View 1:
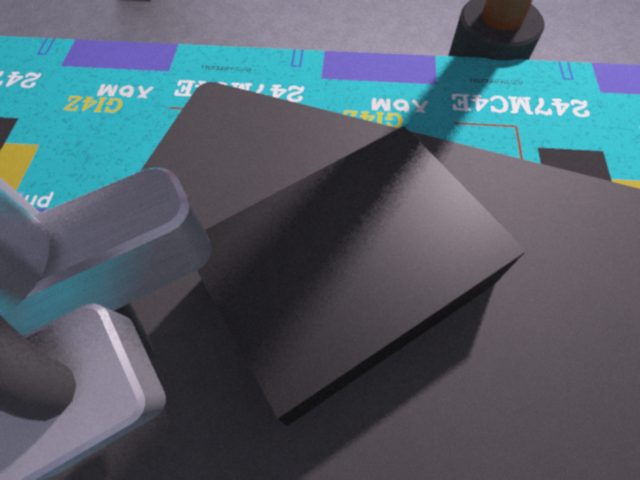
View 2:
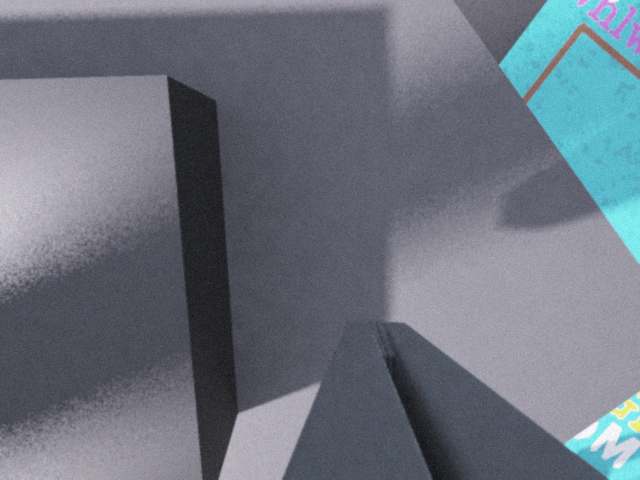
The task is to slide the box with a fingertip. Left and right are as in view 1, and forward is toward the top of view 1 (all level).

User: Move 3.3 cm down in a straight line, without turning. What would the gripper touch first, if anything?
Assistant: Nothing
